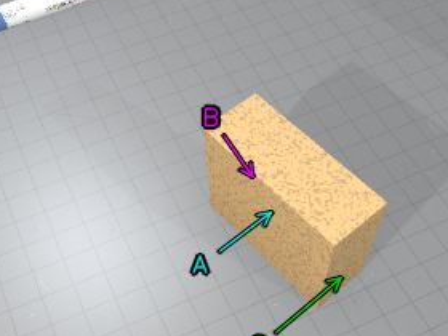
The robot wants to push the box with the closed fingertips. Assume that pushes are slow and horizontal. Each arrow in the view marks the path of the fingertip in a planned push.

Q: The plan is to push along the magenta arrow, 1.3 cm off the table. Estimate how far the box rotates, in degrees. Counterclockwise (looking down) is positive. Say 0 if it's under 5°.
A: 0
